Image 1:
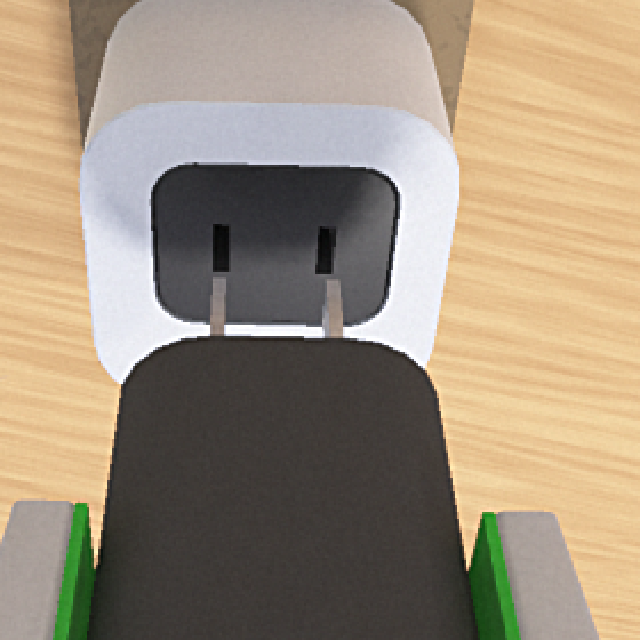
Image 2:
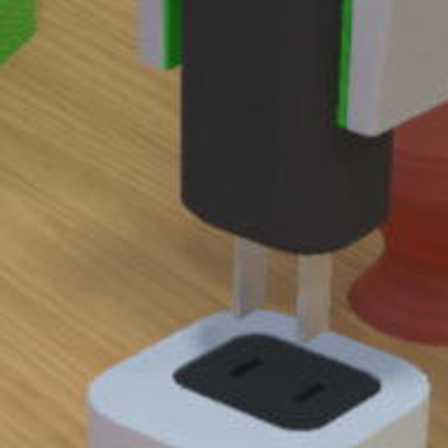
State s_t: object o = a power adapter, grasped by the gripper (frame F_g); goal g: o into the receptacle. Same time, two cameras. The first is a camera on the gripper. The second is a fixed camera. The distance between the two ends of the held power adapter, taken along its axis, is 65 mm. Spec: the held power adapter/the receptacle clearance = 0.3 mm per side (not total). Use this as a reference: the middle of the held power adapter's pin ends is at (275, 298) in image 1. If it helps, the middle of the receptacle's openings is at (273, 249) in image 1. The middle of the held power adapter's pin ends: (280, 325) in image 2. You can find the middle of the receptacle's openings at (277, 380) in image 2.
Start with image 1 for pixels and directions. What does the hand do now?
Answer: It's lined up and straight, so slide it straight in.
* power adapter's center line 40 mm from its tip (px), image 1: (279, 581)
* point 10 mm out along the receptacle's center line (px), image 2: (279, 324)
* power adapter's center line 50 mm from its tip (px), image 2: (289, 23)
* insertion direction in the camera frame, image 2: [-0.01, 0.87, 0.49]
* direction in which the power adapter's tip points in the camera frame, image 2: [-0.01, 0.87, 0.49]
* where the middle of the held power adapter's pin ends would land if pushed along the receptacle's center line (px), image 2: (278, 380)
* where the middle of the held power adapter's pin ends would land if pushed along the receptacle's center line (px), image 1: (274, 248)

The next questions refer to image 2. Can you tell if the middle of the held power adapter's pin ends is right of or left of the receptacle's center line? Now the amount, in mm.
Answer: right, 0.2 mm
